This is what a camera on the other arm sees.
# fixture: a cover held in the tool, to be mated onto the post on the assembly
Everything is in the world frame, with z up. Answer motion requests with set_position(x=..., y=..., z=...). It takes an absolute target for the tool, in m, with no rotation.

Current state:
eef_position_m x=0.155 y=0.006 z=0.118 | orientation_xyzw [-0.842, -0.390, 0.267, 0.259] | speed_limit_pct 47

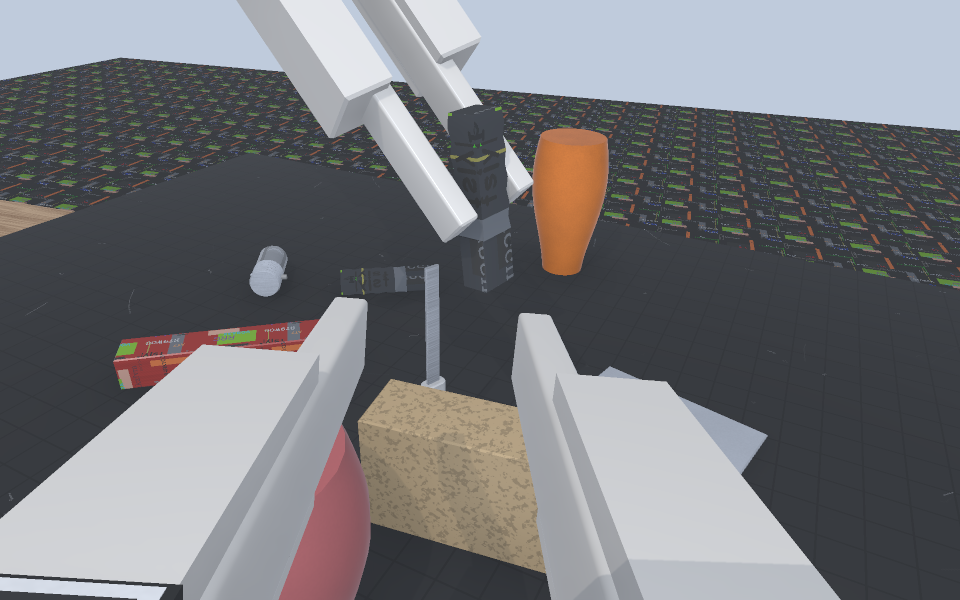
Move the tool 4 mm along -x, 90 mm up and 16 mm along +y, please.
set_position(x=0.151, y=0.022, z=0.208)

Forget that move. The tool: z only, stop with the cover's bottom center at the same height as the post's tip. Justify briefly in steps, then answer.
Now at x=0.155 y=0.006 z=0.118
Move by x=0.000 y=0.000 z=-0.001
x: 0.155 + 0.000 = 0.155
y: 0.006 + 0.000 = 0.006
z: 0.118 - 0.001 = 0.117
Final answer: set_position(x=0.155, y=0.006, z=0.117)
